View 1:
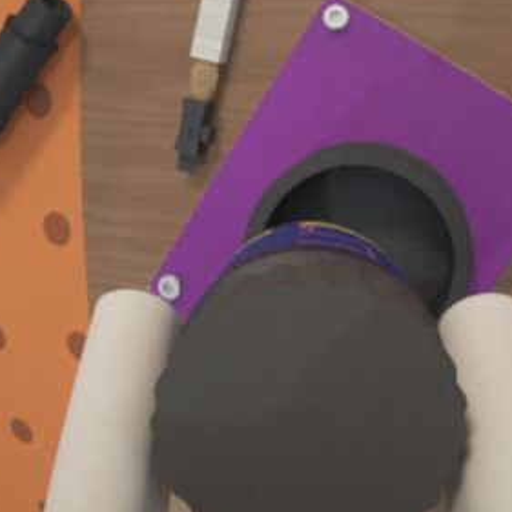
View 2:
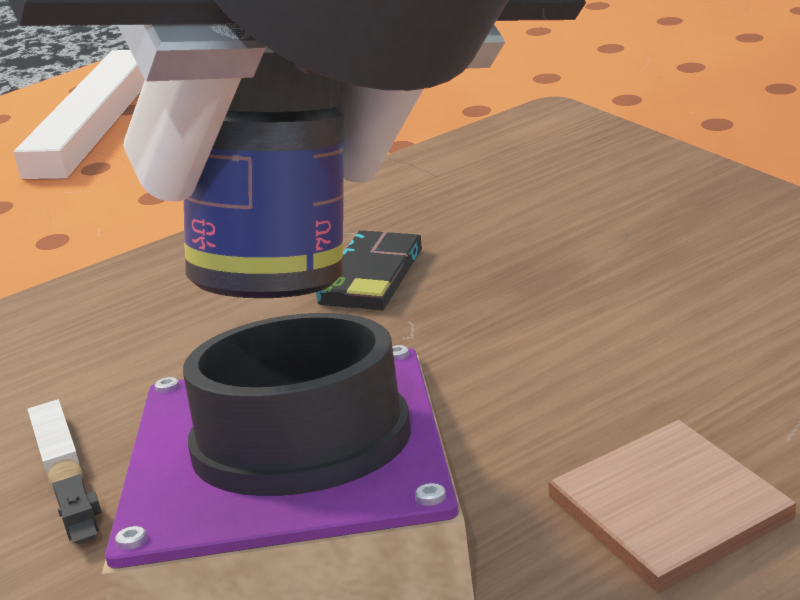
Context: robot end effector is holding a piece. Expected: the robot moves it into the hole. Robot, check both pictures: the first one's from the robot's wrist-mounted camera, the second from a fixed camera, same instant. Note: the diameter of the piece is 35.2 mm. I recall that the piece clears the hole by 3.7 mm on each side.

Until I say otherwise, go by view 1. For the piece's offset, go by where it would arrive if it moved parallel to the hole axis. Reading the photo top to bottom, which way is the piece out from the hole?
Toward the bottom
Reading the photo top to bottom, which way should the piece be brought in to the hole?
Toward the top
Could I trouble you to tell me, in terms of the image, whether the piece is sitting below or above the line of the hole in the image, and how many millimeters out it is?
Below, 6.2 mm
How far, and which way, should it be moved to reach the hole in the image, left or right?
6.4 mm right
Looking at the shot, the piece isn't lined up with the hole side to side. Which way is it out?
Left
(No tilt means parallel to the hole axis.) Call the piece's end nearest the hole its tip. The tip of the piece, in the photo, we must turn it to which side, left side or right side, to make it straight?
right
